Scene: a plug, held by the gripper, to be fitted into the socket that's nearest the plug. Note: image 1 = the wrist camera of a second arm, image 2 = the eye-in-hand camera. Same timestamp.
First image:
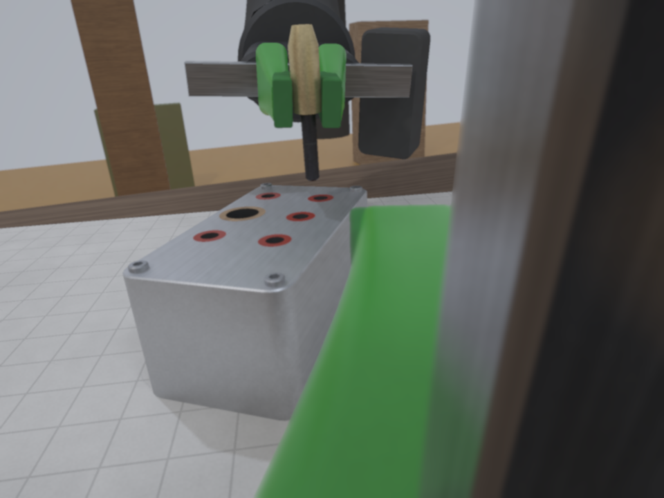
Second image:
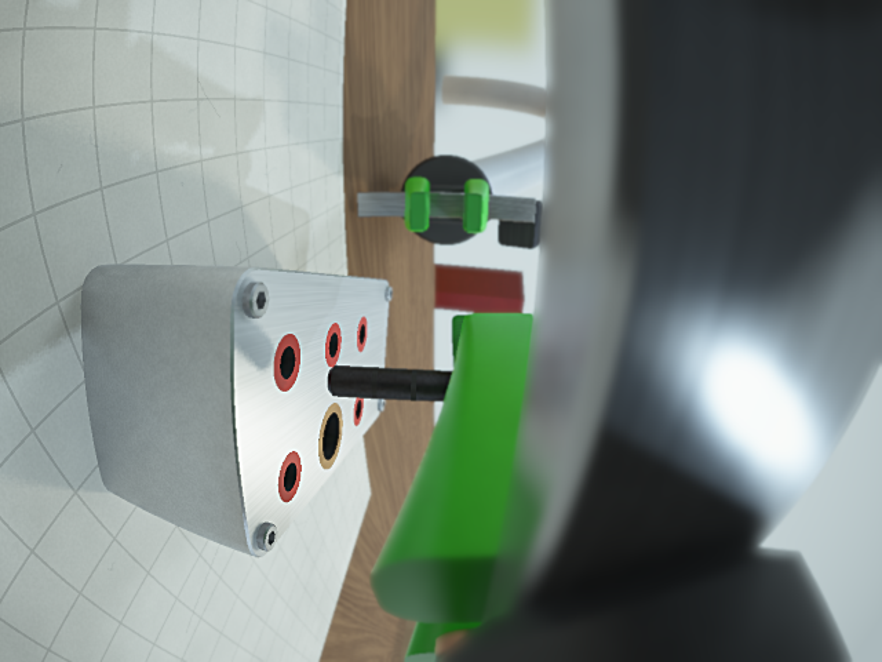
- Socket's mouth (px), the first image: [320, 198]
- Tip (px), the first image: [312, 179]
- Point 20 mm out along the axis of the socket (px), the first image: [317, 154]
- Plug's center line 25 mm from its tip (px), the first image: [308, 123]
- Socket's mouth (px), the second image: [287, 362]
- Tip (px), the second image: [329, 380]
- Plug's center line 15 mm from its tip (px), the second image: [404, 384]
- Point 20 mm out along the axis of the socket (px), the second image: [381, 375]
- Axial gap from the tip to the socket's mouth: 9.0 mm
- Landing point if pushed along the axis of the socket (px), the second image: [290, 374]
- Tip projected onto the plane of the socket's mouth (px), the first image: [313, 198]
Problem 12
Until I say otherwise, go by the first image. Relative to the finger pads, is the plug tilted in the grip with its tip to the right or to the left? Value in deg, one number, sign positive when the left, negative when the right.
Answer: -3.9
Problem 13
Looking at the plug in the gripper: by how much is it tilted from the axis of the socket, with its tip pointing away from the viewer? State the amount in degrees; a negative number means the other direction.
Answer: 7.5
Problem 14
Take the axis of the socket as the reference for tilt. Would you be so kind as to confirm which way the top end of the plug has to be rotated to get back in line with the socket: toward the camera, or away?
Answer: Away
